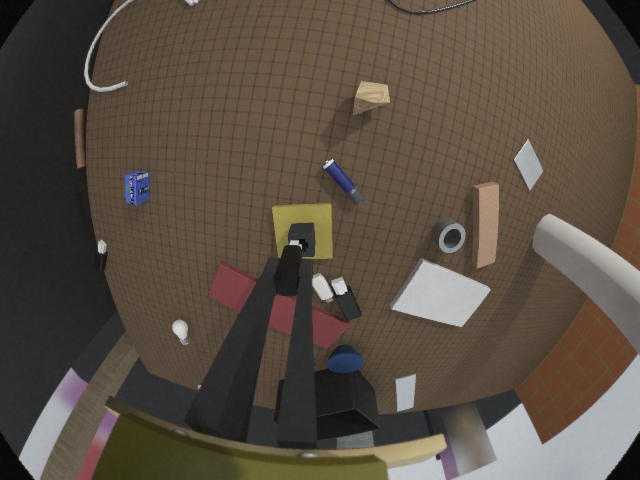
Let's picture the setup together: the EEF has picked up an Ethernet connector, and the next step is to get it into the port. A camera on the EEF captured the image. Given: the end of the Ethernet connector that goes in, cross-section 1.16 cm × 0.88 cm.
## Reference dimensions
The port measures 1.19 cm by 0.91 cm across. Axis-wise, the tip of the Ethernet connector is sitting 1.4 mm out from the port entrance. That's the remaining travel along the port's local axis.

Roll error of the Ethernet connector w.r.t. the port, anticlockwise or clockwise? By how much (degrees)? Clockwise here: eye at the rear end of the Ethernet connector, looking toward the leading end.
Clockwise, 4 deg

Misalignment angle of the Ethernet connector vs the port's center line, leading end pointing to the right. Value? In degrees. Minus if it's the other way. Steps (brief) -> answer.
Leading end at (294, 247)
50 mm back along its center line: (287, 282)
If it were straight, that would be at (287, 282)
The difference has a component of 0.0 px to the left
At about 1.62 px/mm, that's 0.0 / 1.62 = 0.0 mm
Its rear end leans asin(0.0 / 50) = 0° that way
Answer: 0

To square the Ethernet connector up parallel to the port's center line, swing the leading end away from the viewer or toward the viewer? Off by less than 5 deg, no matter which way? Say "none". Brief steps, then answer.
If it were straight, the Ethernet connector would be seen about 27° from end-on
It's seen about 27° from end-on
Its rear end leans 27 - 27 = 0°
Answer: none

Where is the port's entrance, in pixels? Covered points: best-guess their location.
(301, 245)

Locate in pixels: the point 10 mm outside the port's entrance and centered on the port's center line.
(300, 251)

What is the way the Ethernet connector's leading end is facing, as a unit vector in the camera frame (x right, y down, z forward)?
[0.00, -0.41, 0.91]

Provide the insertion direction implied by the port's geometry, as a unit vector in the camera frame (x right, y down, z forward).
[0.00, -0.41, 0.91]

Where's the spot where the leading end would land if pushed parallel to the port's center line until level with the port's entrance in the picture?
(295, 246)
